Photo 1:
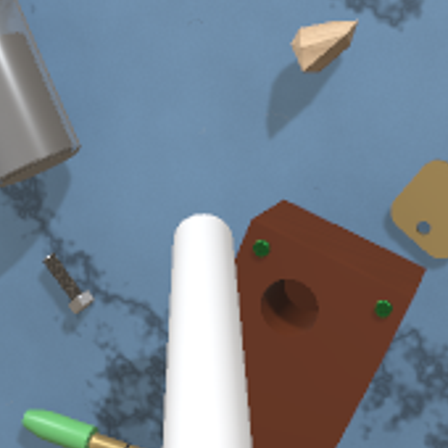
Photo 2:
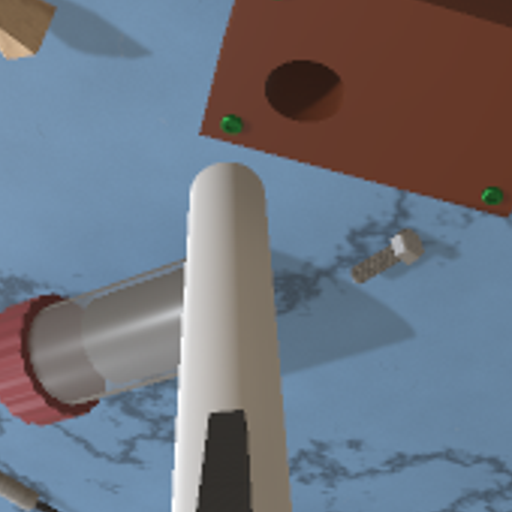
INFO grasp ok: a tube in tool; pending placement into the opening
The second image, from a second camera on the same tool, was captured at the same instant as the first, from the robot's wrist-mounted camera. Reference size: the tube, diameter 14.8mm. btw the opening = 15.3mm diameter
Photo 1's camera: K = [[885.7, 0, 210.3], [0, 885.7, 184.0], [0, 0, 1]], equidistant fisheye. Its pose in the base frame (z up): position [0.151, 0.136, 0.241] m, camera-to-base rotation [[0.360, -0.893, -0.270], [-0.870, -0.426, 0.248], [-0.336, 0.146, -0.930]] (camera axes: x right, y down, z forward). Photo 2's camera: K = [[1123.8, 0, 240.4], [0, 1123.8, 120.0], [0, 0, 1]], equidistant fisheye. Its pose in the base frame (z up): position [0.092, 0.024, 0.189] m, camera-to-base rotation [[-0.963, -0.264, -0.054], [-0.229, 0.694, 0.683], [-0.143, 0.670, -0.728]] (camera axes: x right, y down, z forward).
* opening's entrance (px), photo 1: [289, 307]
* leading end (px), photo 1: [203, 241]
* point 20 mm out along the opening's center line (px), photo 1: [267, 331]
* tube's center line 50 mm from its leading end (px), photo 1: [205, 345]
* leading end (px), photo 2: [227, 196]
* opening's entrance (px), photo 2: [305, 91]
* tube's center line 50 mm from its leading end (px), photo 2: [229, 328]
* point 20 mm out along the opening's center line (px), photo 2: [293, 167]
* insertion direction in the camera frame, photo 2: [0.14, -0.67, 0.73]
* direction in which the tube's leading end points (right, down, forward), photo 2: [-0.02, -0.35, 0.93]
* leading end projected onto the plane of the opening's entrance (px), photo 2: [232, 172]
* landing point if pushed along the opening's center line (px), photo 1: [212, 236]
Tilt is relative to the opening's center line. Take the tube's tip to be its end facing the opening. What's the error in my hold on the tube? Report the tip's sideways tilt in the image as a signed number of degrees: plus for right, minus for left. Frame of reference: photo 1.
-20°
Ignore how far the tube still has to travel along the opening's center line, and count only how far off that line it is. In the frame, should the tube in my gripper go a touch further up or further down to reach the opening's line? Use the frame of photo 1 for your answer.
down
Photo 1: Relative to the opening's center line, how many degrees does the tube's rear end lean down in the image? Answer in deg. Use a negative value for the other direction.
12
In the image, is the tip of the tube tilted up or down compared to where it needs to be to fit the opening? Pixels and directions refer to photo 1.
up
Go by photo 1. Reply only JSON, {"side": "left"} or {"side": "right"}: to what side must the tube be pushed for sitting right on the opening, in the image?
{"side": "right"}
